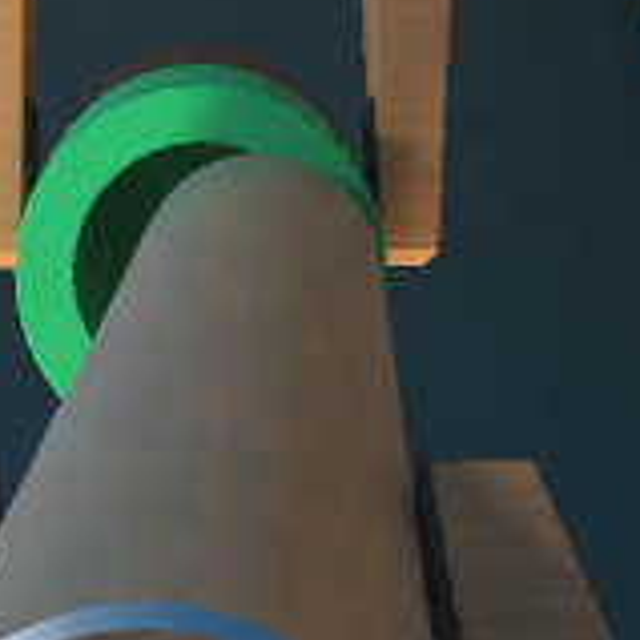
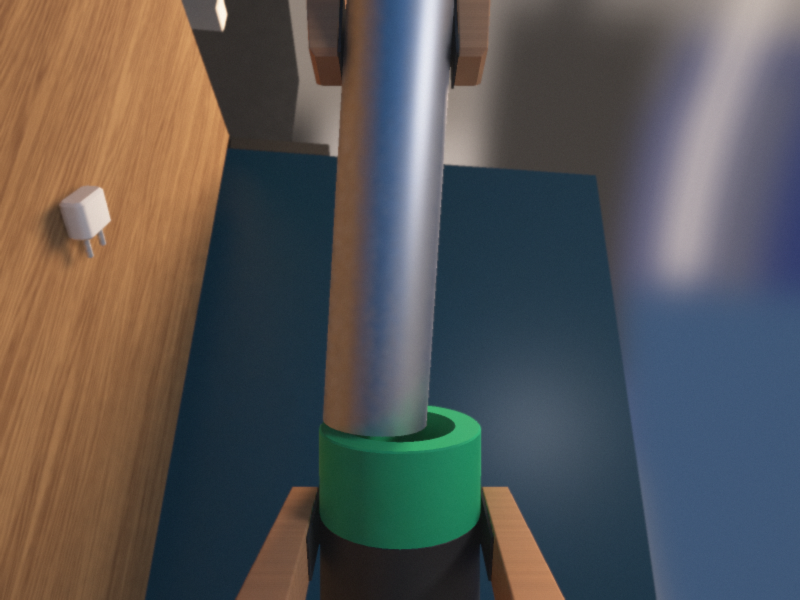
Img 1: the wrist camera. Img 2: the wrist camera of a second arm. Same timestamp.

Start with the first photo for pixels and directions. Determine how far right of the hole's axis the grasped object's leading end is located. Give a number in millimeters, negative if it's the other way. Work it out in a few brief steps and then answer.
Tip at [259, 276], hole at [201, 272]
Gap along the axis ≈ 1.0 mm
Pushed straight in, it lands at [259, 274]
Its miss has a component of 58.4 px right
Scale that way ≈ 9.4 px/mm
Offset = 58.4 / 9.4 = 6.2 mm
So: 6.2
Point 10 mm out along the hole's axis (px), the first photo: [201, 292]
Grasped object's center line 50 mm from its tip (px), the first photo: [239, 402]
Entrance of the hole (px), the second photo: [399, 424]
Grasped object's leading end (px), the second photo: [375, 419]
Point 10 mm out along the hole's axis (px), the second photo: [399, 384]
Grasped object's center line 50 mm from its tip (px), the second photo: [387, 218]
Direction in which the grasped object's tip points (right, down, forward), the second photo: [-0.06, 1.00, 0.04]
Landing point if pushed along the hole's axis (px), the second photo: [375, 423]
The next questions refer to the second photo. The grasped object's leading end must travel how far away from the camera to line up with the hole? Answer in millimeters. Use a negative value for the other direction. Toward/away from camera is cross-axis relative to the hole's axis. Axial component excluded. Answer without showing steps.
-0.5
